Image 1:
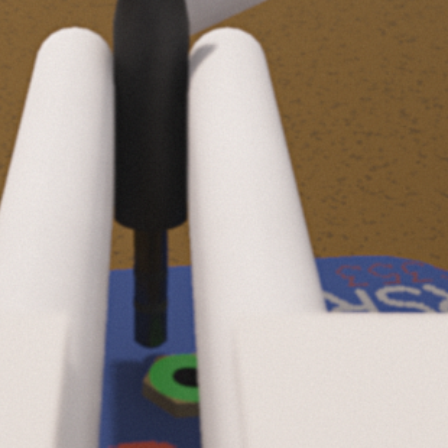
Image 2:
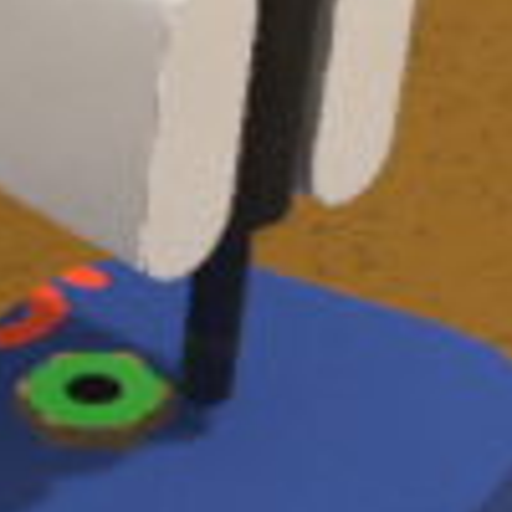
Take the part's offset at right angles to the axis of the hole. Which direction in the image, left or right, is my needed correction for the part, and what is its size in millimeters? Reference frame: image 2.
Left, 7 mm
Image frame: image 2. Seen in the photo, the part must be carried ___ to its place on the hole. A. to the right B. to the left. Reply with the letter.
B
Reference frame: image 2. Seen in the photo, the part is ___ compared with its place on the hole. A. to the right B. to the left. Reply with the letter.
A
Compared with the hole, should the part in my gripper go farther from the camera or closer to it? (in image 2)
It should go farther from the camera.
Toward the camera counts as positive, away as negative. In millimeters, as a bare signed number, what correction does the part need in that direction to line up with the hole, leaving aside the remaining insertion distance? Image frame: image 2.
-1
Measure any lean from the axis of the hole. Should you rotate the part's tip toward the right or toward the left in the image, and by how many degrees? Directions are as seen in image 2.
Toward the right, 5°
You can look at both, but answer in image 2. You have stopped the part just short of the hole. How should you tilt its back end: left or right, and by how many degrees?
Left, 5°
